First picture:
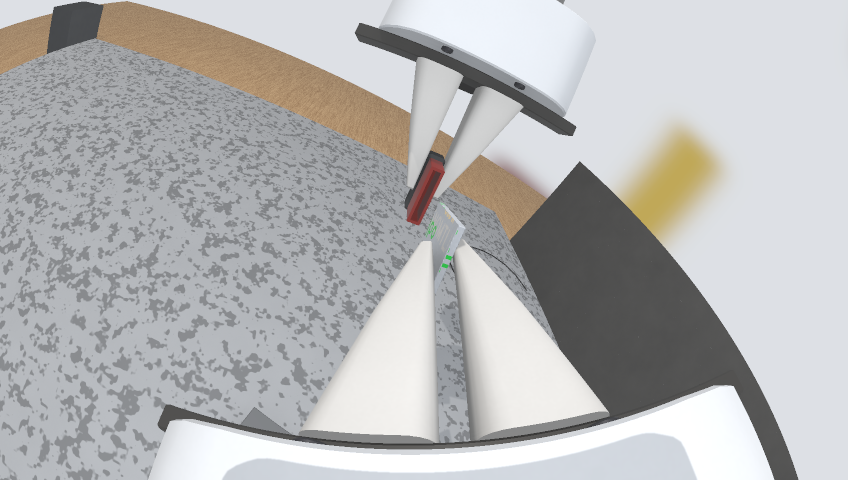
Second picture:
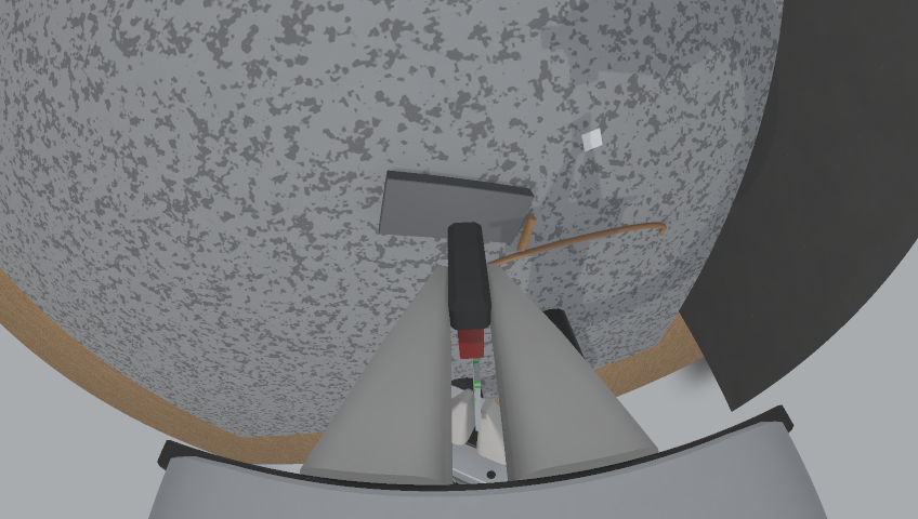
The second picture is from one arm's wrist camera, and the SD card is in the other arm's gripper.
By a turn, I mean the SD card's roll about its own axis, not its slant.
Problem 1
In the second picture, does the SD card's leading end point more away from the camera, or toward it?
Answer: toward
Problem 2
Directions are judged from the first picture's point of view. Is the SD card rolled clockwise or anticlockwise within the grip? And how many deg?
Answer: 27° clockwise
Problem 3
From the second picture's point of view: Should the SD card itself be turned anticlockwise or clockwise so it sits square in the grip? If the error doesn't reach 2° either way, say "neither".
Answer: clockwise
